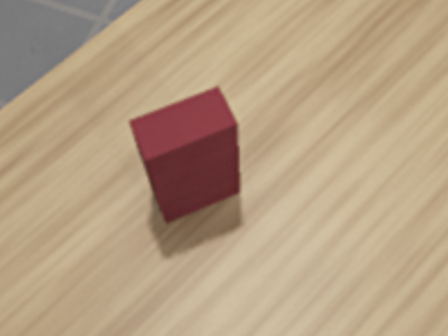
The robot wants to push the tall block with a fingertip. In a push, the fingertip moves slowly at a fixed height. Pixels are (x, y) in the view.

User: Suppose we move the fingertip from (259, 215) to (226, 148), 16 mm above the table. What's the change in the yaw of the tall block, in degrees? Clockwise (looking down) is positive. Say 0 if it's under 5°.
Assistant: -48
